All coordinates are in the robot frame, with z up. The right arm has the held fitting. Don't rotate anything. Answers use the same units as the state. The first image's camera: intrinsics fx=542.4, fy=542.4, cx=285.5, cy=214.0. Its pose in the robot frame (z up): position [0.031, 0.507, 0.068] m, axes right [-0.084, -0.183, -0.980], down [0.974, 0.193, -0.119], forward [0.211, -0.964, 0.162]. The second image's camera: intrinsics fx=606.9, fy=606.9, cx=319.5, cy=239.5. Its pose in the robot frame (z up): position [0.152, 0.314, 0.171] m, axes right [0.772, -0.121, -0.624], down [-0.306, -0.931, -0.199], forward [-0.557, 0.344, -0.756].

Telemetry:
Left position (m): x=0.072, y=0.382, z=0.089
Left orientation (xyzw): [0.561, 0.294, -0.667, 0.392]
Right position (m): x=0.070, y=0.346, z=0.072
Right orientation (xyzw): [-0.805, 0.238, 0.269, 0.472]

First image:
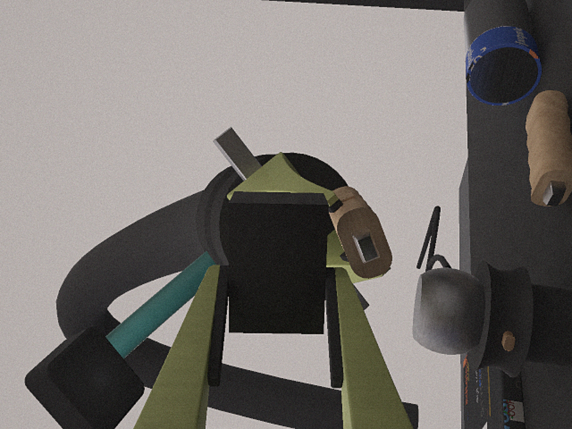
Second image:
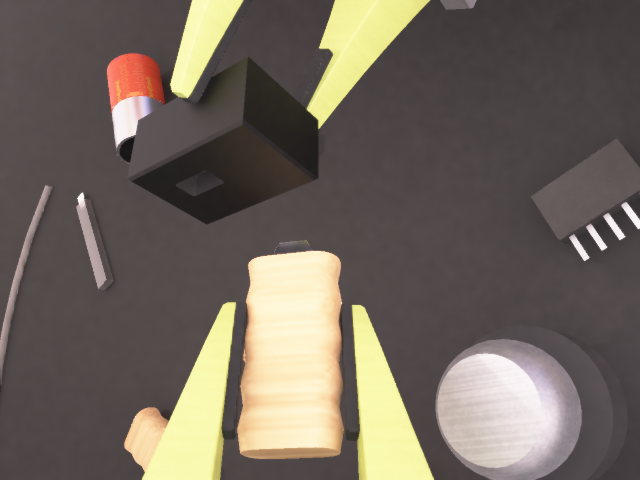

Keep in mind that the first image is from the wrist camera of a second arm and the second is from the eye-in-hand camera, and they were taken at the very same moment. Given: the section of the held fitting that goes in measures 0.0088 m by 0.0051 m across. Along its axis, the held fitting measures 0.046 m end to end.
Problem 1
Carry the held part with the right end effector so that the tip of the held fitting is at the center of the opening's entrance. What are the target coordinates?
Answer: x=0.067, y=0.355, z=0.097
